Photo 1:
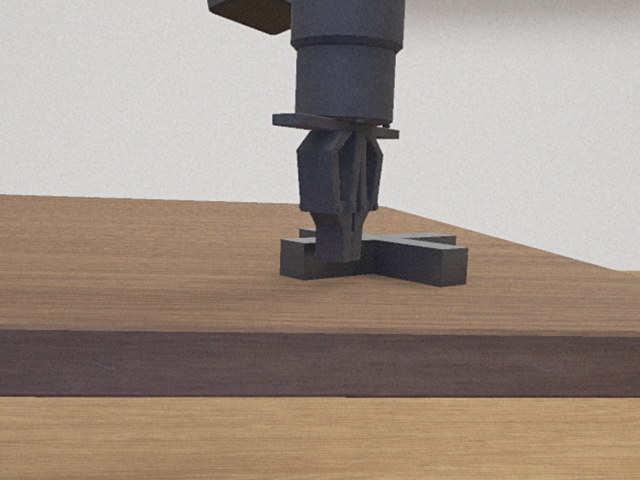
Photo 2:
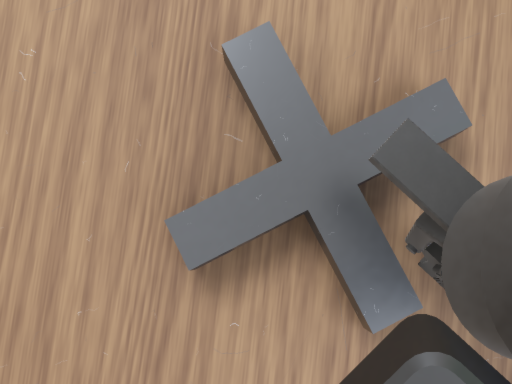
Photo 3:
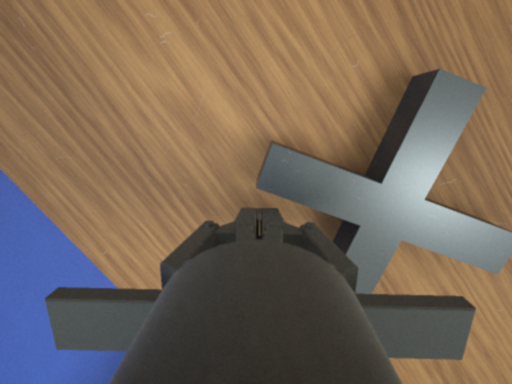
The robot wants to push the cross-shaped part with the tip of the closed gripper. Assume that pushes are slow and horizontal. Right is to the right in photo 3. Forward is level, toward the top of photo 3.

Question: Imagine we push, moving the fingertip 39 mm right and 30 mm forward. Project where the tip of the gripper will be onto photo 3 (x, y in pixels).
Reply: [334, 170]

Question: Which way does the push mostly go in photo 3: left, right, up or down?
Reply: right

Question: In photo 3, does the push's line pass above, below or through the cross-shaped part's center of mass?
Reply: Above it

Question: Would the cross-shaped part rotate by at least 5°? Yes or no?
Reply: Yes

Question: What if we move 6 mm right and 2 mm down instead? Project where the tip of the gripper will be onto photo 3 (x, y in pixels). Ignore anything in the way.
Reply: [269, 222]

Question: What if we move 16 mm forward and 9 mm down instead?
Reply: [259, 190]

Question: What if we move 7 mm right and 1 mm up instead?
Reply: [272, 224]
